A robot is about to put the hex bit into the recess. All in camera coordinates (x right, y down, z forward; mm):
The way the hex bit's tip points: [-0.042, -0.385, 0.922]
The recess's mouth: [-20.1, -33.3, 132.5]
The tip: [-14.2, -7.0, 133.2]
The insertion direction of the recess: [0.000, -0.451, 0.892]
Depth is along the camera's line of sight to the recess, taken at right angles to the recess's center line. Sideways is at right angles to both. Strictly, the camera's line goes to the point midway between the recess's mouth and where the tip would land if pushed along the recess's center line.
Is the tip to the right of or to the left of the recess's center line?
right
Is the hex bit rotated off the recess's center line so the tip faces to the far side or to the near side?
far side
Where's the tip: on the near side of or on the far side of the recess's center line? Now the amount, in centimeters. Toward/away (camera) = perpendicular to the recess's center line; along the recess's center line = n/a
1.98 cm to the far side
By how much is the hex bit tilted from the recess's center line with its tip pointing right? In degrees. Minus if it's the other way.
-1
